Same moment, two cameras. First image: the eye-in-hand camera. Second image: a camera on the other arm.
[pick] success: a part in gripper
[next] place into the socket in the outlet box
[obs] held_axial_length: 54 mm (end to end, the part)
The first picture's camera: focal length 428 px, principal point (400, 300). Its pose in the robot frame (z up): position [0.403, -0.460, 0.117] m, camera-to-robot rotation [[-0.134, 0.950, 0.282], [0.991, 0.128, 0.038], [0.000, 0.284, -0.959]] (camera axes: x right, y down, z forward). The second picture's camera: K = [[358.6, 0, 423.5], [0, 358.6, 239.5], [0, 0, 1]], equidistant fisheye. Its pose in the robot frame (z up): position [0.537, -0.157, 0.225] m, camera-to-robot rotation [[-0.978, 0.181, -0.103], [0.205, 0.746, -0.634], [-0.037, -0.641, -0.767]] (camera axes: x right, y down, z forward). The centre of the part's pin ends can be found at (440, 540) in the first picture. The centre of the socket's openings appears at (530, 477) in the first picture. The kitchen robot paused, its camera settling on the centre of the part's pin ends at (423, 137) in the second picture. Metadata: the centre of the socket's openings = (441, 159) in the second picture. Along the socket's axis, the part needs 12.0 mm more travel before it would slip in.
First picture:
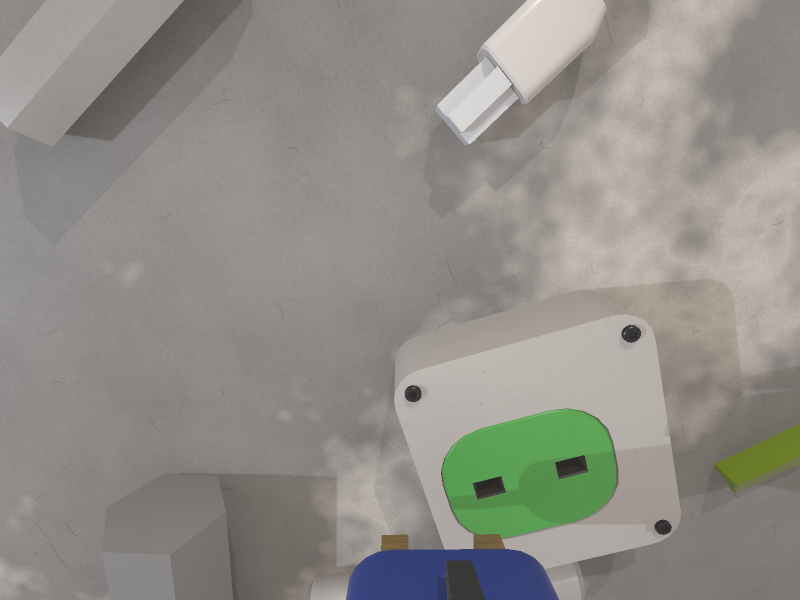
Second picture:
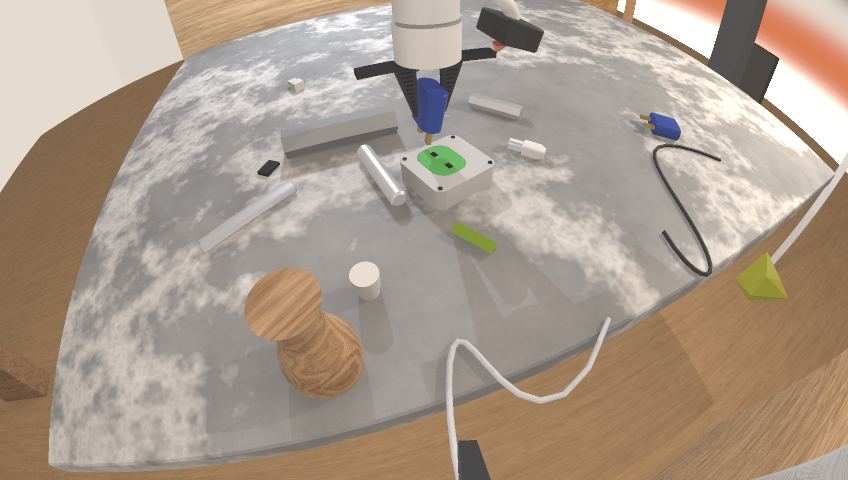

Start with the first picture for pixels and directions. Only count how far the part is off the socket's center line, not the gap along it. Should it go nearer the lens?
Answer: Yes

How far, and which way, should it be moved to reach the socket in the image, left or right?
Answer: 25.7 mm right

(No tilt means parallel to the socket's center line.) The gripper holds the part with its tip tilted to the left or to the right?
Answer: The tip is tilted to the left.

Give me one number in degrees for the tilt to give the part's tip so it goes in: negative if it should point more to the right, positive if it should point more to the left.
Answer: -3°

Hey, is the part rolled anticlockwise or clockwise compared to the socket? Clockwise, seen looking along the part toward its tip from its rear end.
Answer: Clockwise

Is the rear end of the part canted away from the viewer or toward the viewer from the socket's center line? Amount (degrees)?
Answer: Toward, 11°

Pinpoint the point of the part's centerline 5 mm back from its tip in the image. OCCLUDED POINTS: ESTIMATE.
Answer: (442, 555)

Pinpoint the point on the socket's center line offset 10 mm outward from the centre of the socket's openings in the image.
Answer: (542, 506)

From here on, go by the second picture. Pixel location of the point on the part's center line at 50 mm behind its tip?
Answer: (431, 89)

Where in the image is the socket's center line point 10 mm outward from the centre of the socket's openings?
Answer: (441, 151)

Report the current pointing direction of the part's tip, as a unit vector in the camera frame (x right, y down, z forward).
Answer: [-0.15, 0.68, 0.72]

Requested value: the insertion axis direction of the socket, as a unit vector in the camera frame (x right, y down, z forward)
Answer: [0.04, 0.64, 0.77]

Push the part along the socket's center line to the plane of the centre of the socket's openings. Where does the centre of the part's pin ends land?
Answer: (423, 147)

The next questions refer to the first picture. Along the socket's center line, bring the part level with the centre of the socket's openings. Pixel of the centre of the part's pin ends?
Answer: (436, 504)

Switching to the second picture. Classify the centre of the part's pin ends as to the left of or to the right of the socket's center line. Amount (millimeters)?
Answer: Left, 16.1 mm

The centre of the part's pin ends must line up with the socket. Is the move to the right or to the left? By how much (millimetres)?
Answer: Right, 16.1 mm
